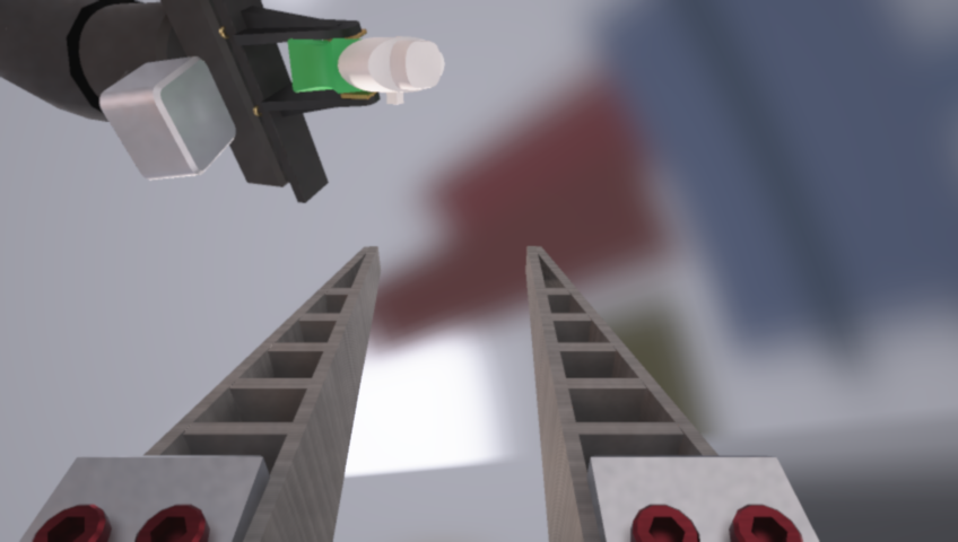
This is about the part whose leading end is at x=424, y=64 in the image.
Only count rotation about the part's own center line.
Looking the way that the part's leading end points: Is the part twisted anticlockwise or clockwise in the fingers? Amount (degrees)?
20° anticlockwise
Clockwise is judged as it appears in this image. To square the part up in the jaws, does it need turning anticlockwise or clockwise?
anticlockwise
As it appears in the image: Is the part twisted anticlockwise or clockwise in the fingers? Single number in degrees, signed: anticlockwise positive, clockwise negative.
-20
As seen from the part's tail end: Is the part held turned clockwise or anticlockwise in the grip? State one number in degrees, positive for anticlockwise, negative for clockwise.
20
